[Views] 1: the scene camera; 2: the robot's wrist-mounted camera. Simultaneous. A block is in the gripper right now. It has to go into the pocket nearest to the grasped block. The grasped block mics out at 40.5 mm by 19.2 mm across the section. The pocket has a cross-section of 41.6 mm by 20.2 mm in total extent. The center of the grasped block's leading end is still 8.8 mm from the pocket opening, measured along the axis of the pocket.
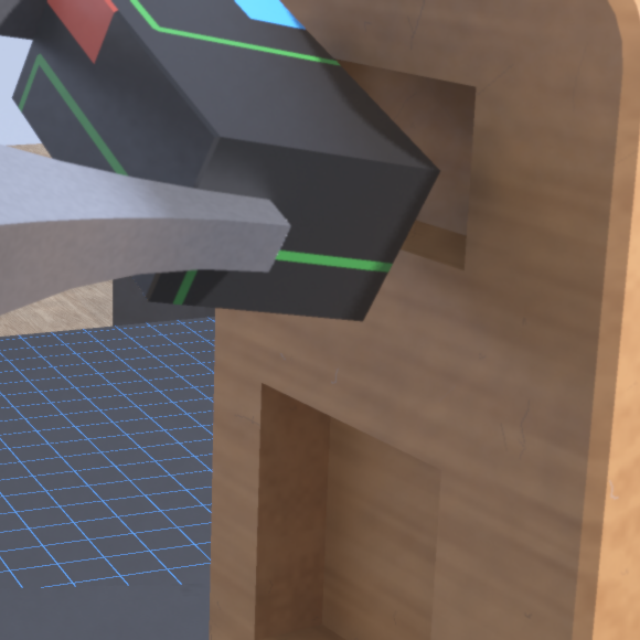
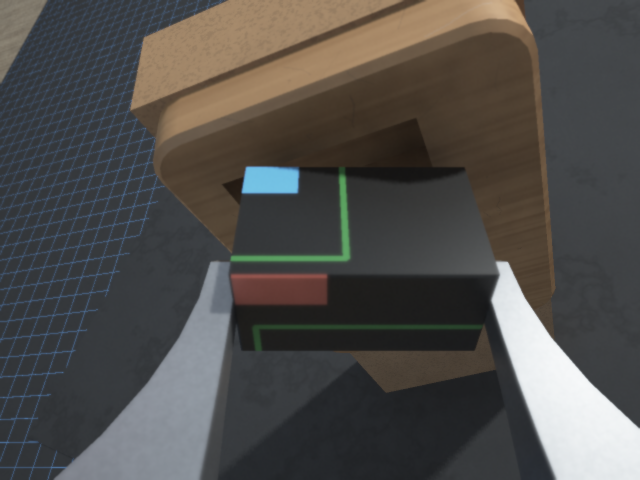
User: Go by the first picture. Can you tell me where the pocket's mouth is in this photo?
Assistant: (357, 150)
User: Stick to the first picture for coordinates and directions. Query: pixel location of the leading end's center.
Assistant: (316, 149)
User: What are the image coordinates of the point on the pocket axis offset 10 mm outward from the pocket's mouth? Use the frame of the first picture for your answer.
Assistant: (286, 156)
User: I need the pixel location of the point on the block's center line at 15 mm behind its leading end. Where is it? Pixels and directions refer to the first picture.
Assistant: (206, 131)
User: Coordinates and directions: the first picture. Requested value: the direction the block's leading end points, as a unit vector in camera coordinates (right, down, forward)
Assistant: [0.84, 0.05, 0.54]
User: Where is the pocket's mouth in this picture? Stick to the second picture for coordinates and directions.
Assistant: (332, 183)
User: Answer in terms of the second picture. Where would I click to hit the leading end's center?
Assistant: (353, 205)
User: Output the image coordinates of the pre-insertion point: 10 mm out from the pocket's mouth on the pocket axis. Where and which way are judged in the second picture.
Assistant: (336, 220)
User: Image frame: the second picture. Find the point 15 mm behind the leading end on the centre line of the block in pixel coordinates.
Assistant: (356, 259)
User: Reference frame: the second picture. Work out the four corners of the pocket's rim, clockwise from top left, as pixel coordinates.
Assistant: (221, 184), (416, 117), (437, 182), (265, 235)
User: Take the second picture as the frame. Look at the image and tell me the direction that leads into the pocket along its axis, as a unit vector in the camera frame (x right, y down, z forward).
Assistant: [-0.08, -0.81, 0.58]
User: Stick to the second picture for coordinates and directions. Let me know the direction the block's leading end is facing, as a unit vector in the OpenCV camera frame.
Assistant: [0.00, -0.69, 0.73]
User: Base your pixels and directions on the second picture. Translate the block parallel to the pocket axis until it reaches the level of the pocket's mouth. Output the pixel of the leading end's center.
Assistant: (348, 172)
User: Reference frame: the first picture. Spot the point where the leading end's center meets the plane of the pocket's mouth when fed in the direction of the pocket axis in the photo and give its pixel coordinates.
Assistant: (379, 143)
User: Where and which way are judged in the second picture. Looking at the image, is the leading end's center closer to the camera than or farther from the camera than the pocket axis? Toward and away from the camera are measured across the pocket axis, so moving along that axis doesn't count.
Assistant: Closer
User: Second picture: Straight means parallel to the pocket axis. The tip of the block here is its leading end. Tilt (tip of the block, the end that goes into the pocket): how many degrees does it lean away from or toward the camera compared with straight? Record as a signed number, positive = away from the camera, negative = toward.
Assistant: 11°
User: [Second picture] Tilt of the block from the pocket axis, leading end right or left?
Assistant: Right
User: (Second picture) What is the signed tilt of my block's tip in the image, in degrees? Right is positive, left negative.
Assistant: 3°
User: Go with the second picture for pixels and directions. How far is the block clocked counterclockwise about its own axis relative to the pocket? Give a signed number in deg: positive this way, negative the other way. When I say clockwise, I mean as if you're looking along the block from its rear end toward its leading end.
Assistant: -22
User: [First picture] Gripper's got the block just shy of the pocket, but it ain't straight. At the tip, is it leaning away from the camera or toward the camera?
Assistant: Away
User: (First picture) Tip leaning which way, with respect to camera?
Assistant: Away from the camera.
